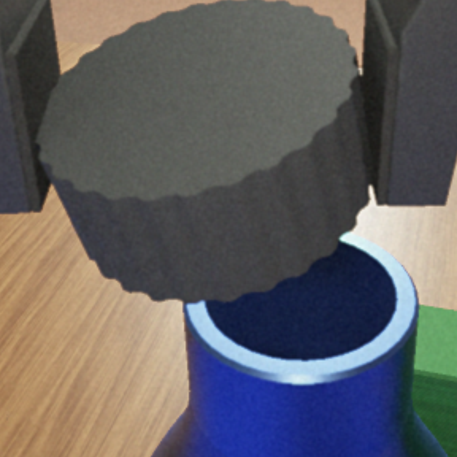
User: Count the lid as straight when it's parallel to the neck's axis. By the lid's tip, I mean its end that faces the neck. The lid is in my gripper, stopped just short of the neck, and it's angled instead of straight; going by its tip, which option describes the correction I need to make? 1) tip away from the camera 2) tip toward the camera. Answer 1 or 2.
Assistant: 2

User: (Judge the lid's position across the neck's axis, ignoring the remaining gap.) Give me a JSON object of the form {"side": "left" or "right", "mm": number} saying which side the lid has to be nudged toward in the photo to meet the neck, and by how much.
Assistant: {"side": "right", "mm": 8.8}

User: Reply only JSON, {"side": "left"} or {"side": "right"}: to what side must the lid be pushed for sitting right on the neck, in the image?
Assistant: {"side": "right"}

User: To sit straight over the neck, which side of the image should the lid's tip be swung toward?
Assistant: Left

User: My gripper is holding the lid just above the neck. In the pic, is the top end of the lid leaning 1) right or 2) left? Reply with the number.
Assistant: 2
